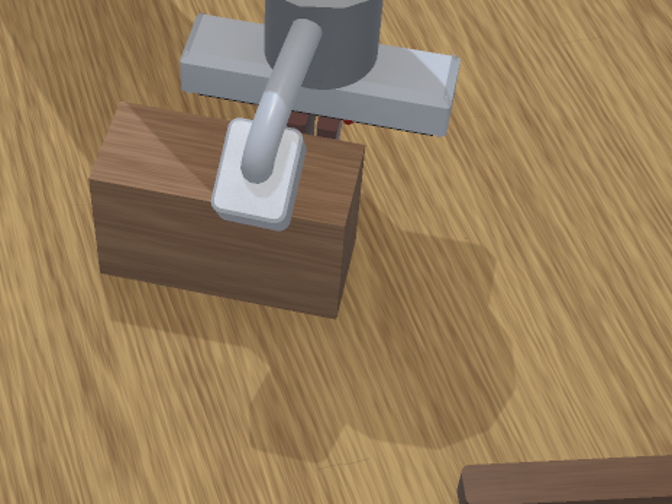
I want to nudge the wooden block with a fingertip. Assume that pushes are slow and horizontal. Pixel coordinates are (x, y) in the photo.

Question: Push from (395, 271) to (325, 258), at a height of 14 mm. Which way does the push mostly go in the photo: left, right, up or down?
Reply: left

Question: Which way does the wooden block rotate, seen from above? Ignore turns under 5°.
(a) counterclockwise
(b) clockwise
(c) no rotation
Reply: c
